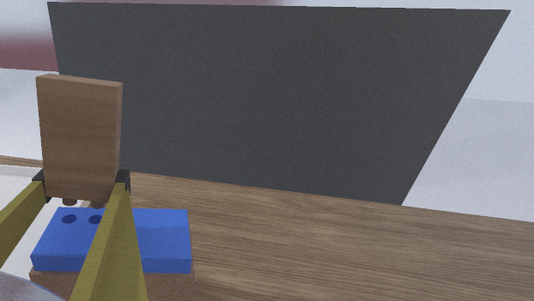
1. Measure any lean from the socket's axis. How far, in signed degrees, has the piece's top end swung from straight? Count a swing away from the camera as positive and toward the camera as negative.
+3°
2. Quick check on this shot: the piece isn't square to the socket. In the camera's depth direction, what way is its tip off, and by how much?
Toward the camera, 3°
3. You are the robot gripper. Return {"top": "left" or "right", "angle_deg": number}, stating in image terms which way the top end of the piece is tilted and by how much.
{"top": "right", "angle_deg": 7}
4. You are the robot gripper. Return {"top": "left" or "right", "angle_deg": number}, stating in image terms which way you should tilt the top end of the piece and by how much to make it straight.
{"top": "left", "angle_deg": 7}
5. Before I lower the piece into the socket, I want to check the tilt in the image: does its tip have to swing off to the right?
Yes
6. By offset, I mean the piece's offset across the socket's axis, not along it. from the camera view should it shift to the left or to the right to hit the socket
to the left
